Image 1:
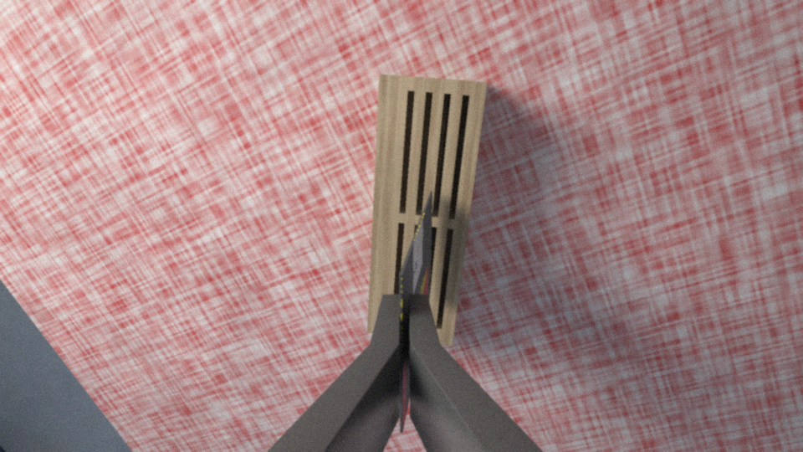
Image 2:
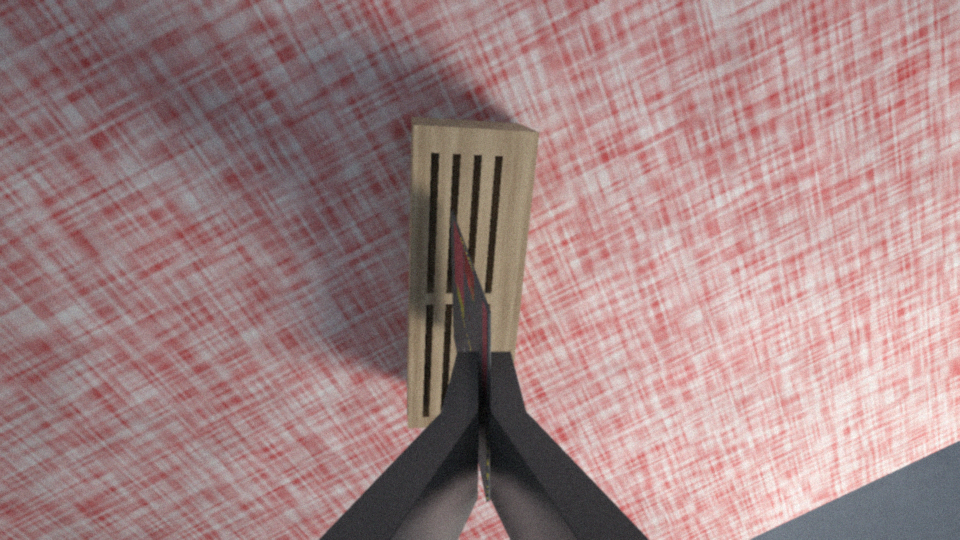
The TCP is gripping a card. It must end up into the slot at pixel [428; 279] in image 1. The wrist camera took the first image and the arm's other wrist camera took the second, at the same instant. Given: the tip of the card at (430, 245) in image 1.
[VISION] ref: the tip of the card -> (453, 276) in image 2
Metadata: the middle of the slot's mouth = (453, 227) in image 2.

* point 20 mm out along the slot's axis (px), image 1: (424, 298)
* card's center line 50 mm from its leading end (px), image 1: (417, 297)
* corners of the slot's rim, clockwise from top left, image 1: (430, 226), (437, 227), (426, 327), (420, 326)
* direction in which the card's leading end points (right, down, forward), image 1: [0.16, -0.33, 0.93]
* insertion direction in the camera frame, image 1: [0.16, -0.33, 0.93]
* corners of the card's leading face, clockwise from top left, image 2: (450, 213), (452, 213), (455, 333), (453, 333)
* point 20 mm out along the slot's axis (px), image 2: (458, 243)
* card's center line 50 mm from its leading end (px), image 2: (469, 339)
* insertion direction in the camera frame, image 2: [-0.16, -0.36, 0.92]
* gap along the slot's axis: 2.9 mm
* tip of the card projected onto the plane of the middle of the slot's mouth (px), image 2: (452, 273)
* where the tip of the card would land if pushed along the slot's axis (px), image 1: (431, 243)
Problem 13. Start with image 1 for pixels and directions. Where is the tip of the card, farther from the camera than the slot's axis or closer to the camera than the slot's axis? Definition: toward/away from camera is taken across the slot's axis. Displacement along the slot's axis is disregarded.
closer
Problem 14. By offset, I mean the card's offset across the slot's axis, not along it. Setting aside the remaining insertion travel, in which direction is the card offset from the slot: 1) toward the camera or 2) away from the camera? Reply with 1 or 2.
1
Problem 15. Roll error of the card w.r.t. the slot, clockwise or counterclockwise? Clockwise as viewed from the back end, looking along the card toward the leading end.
counterclockwise
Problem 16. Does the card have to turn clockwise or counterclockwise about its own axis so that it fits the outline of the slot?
clockwise
